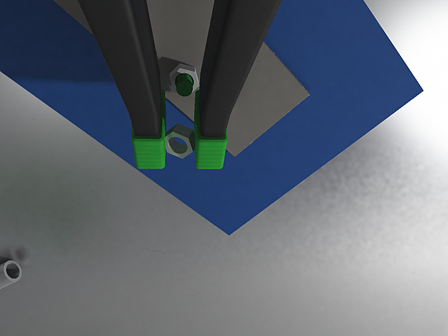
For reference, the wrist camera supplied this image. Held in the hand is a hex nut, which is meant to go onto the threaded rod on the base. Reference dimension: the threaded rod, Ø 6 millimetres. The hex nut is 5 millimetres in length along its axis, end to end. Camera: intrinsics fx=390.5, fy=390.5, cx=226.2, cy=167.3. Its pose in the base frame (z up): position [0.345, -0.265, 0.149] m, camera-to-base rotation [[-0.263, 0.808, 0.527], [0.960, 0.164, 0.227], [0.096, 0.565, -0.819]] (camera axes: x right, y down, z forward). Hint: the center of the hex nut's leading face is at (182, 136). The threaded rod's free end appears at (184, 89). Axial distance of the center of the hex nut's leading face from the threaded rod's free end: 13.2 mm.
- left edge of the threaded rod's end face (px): (176, 89)
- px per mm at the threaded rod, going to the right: 2.9
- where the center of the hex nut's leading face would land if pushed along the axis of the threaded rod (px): (182, 118)
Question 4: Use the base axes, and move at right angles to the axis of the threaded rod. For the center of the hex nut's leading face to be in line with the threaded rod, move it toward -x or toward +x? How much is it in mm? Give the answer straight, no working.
11.5 mm -x
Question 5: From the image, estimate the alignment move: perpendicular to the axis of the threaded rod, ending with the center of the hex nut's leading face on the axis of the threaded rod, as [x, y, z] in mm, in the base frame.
[-11.5, -1.7, 0.0]
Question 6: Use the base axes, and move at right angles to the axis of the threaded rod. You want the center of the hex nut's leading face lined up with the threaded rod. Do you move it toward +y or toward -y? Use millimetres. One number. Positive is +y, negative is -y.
-1.7
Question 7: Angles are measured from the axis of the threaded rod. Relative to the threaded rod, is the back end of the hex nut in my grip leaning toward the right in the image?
No
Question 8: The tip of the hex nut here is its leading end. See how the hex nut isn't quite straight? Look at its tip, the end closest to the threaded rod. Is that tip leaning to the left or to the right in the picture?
Right
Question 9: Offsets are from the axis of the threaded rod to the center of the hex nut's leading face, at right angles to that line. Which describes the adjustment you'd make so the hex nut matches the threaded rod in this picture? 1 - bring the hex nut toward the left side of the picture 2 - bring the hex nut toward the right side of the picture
2
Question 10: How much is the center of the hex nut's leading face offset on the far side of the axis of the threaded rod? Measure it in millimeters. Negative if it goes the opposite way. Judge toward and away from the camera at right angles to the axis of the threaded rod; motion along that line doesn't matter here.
11.5
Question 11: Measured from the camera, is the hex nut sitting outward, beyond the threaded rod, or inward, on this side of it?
Outward
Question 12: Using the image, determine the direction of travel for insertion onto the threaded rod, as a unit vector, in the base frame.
[0.00, 0.00, -1.00]
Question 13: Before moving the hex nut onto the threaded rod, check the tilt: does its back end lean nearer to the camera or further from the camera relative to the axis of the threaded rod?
further
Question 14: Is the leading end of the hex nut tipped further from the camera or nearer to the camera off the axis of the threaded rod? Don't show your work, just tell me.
nearer
